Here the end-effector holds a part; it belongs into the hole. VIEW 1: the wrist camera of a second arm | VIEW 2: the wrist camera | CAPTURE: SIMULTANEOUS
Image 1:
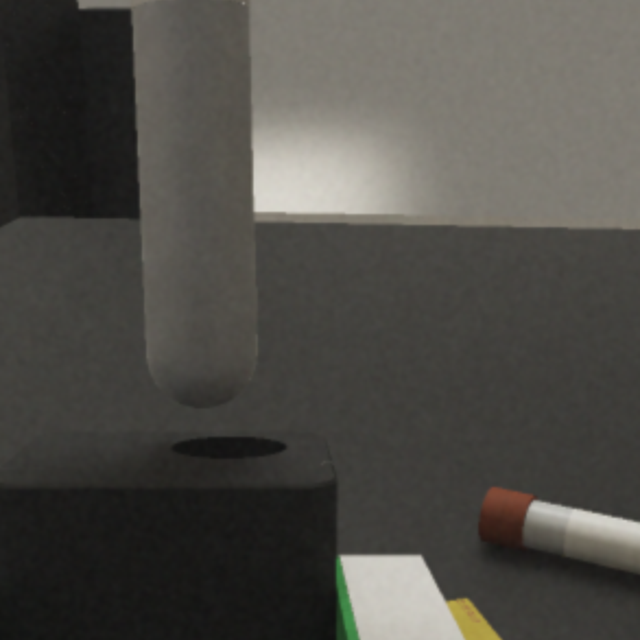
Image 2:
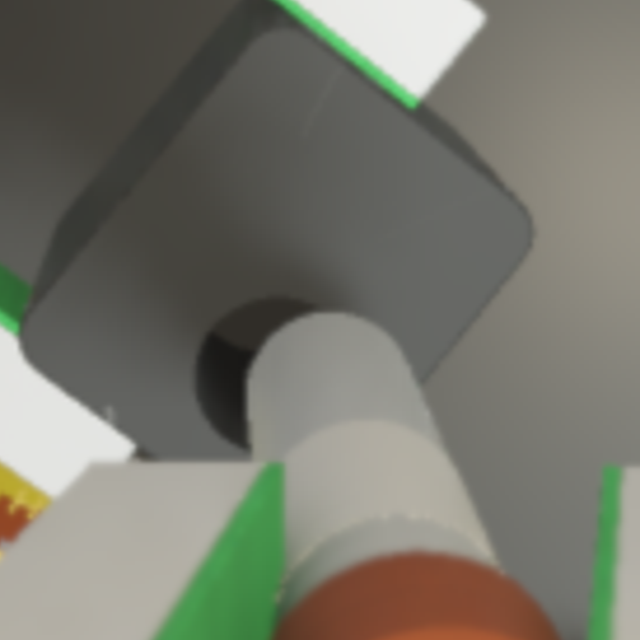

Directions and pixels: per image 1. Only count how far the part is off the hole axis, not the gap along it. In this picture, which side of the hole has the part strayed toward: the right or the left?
It has strayed toward the left.
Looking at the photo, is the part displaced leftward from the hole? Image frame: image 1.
Yes
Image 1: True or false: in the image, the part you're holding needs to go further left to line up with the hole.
False
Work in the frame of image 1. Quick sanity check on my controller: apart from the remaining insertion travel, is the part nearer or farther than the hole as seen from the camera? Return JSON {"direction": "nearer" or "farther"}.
{"direction": "farther"}
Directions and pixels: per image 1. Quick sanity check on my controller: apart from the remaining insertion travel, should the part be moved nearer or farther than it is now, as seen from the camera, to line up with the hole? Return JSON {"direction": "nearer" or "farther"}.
{"direction": "nearer"}
